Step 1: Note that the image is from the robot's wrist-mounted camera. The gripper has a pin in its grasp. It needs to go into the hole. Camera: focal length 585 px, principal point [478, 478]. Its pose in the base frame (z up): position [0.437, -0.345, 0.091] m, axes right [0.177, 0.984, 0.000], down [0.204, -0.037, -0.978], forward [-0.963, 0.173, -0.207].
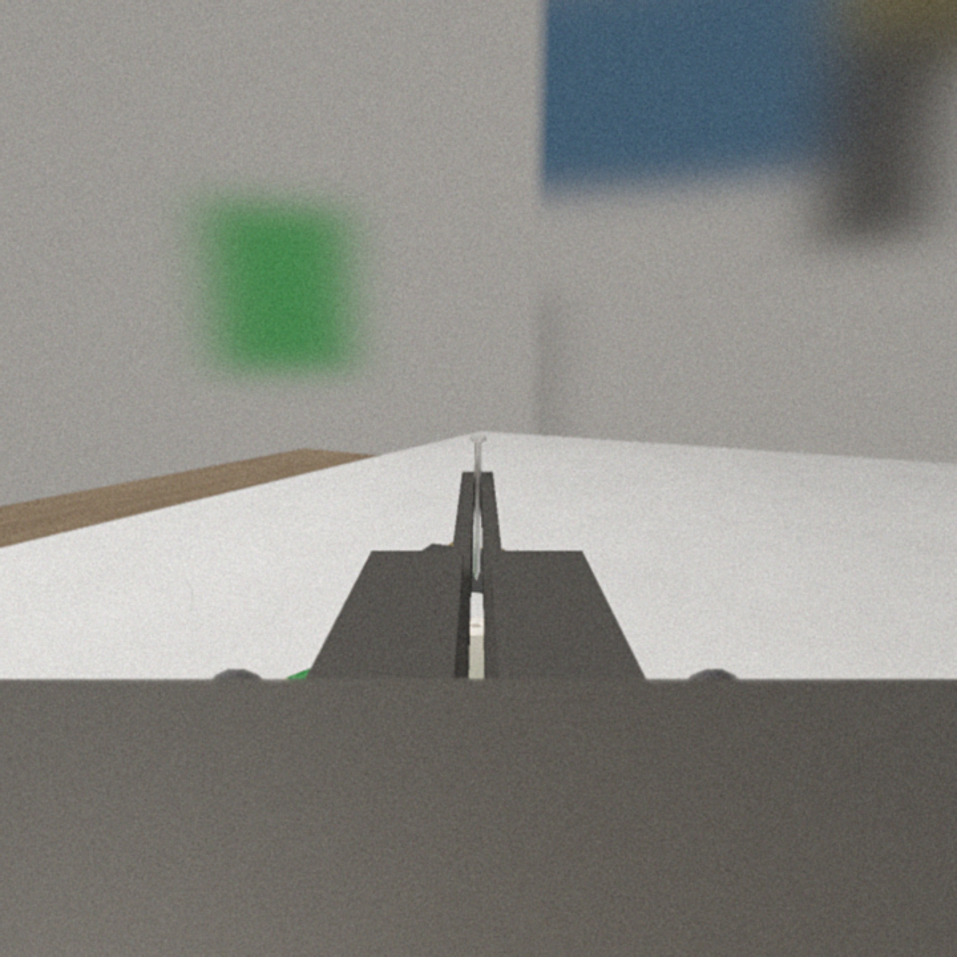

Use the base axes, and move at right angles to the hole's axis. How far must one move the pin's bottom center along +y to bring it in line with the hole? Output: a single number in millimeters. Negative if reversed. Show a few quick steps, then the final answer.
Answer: Move right ≈ 0.1 mm, along [0.17, 0.98, 0.00]
Move to the far side ≈ -2.1 mm, along [-0.98, 0.17, 0.00]
y: 0.1 × 0.98 + -2.1 × 0.17 = -0.3 mm
Answer: -0.3

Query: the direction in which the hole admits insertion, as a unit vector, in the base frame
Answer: [0.00, 0.00, -1.00]

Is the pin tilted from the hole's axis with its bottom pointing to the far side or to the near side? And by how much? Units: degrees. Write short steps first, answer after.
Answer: If it were straight, the pin would be seen about 68° from end-on
It's seen about 61° from end-on
Its tail end leans 68 - 61 = 7° to the near side, so its bottom points to the far side
Answer: 7° to the far side

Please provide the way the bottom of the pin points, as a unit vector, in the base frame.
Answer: [-0.12, 0.01, -0.99]

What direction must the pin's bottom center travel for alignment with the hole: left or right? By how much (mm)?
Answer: 0.1 mm right

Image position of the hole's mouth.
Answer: [476, 625]

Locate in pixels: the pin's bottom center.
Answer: [476, 579]

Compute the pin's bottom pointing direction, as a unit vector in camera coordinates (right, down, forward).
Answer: [-0.01, 0.95, 0.33]

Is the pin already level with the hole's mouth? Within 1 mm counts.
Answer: No

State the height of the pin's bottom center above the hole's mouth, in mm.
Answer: 11.9

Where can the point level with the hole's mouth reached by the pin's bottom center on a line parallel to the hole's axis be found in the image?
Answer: [476, 621]

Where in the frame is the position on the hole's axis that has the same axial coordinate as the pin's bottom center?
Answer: [476, 582]

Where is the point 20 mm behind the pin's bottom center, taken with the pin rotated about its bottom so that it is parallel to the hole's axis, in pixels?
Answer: [476, 506]

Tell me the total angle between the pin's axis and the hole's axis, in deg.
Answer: 7
